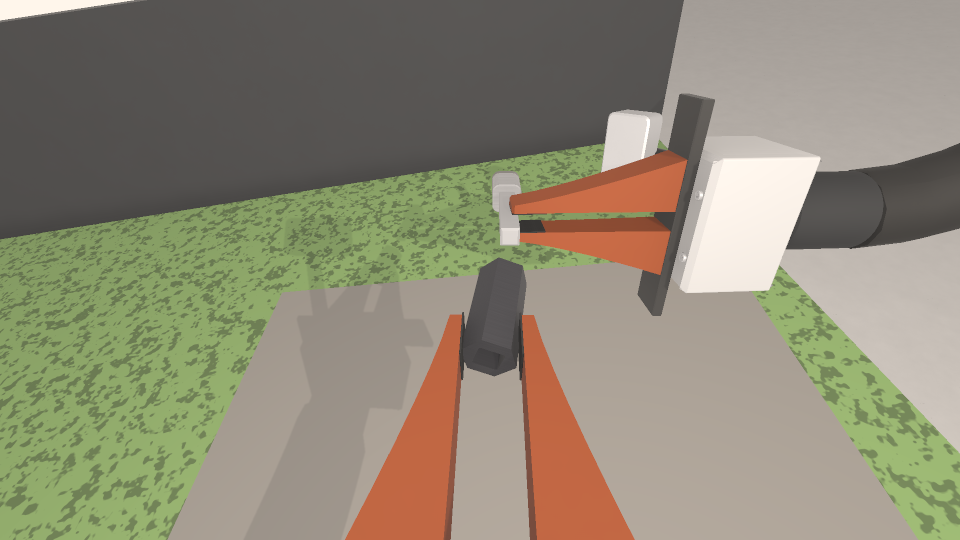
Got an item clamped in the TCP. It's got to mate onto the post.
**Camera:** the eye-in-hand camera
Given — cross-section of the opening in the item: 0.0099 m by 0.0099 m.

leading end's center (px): [503, 275]
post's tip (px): [510, 237]
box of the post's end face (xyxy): [501, 230, 518, 245]
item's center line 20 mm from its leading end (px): [497, 309]
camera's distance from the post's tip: 19.8 cm
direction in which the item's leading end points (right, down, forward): [0.16, -0.67, 0.72]
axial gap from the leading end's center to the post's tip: 25.8 mm
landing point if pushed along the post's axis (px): [502, 249]
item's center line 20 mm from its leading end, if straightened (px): [504, 300]
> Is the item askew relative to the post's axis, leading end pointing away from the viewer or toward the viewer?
toward
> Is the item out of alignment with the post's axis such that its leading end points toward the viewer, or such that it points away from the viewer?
toward
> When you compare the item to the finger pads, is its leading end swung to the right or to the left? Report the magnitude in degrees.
8° right
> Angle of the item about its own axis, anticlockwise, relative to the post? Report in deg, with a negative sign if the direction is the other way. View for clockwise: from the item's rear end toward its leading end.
-19
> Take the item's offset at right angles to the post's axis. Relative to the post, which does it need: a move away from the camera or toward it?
toward
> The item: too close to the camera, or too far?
Too far
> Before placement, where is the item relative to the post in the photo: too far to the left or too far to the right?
It's too far to the left.
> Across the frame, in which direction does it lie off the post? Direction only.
left
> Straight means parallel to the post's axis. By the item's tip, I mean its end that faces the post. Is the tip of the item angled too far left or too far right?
Too far right
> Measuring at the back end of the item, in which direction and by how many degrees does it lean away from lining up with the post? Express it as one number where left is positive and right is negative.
+9°
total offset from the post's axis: 7.2 mm
